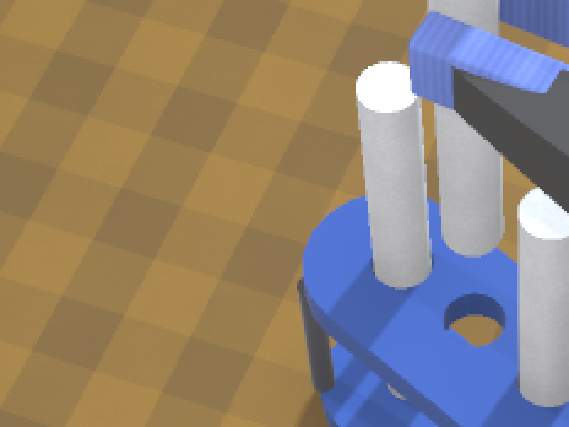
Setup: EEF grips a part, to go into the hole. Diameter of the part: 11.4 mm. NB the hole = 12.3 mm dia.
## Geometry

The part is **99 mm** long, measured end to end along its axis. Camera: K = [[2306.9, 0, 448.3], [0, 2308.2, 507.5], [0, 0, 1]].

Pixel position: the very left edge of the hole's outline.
(443, 321)
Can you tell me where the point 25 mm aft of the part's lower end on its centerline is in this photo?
(469, 150)
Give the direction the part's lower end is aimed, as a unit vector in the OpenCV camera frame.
[0.03, 0.47, 0.88]
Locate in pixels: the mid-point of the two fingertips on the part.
(449, 8)
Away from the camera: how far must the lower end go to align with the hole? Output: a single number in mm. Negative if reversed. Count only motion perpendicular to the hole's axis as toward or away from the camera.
0
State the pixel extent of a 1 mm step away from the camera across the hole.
4.3
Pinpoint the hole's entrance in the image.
(474, 320)
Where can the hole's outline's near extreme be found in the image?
(475, 346)
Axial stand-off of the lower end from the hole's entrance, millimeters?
28 mm
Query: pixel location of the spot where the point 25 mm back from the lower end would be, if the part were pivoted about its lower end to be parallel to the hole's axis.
(469, 150)
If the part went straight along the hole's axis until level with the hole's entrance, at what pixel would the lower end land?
(476, 318)
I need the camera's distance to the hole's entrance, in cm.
45.0 cm
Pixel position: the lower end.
(472, 233)
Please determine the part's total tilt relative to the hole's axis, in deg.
0
